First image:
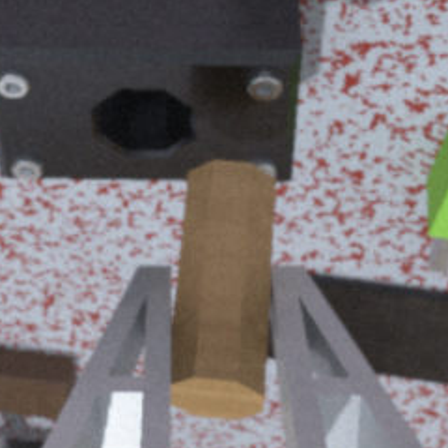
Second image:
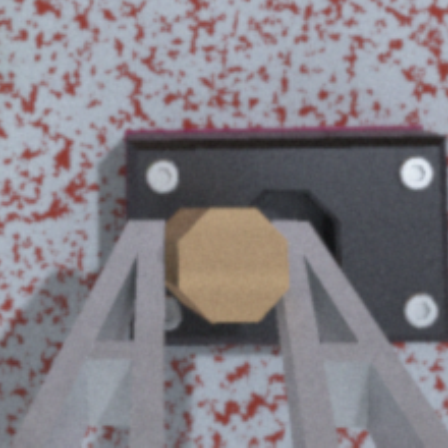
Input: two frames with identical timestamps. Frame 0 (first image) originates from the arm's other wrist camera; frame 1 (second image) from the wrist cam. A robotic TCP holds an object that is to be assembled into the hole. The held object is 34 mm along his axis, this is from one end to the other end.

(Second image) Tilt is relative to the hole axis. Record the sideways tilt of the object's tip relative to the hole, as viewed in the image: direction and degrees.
Left, 4°
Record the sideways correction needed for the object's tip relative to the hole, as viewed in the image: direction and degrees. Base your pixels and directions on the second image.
Right, 4°
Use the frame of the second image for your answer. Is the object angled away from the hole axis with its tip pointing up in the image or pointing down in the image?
Down
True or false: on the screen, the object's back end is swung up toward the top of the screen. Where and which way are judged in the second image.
True
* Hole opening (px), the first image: x=144, y=124
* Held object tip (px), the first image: x=231, y=185
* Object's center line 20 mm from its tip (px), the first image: x=221, y=306
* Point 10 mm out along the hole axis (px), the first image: x=141, y=173
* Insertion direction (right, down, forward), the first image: [0.05, -0.70, 0.71]
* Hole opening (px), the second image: x=286, y=244
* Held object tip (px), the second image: x=200, y=254
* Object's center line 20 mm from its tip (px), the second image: x=218, y=260
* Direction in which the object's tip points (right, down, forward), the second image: [-0.06, 0.19, 0.98]
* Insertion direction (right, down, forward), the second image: [0.02, 0.09, 1.00]
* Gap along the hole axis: 11.7 mm
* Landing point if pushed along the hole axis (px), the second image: x=196, y=243
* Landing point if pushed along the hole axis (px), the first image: x=231, y=126
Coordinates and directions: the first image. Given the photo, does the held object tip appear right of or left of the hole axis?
Right
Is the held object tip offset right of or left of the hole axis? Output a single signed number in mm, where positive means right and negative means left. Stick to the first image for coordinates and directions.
13.9
